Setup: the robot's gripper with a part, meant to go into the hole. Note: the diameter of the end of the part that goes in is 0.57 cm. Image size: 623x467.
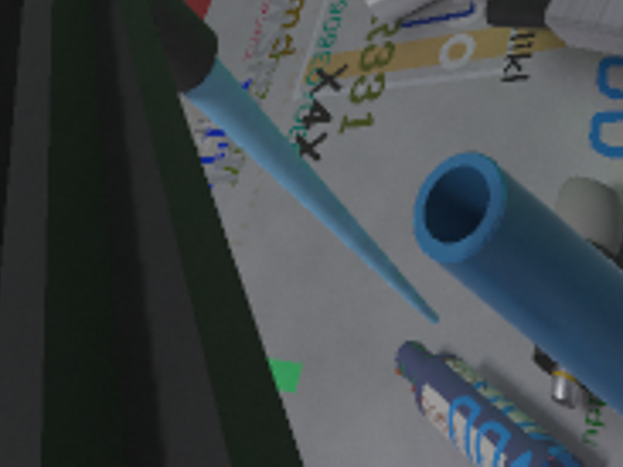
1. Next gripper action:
Swing the part's rear end 6° toward the bottom of the picture and 2° further from the camera, pivoting on its leading end. Move the part 12 mm toward the top of the picture and 8 mm further from the camera. Then push it straight in.
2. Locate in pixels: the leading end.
[434, 319]
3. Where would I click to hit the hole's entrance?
[456, 203]
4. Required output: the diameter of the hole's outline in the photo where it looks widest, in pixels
82 px
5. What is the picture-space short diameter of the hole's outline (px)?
60 px
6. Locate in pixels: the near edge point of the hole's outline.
[481, 222]
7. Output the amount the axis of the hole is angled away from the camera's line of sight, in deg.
50°
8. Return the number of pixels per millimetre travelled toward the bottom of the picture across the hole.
8.1
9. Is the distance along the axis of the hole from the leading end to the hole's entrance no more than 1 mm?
yes
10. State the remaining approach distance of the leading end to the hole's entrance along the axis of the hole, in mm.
1 mm
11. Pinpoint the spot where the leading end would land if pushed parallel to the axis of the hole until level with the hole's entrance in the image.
[438, 322]
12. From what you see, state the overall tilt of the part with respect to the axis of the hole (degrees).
6°
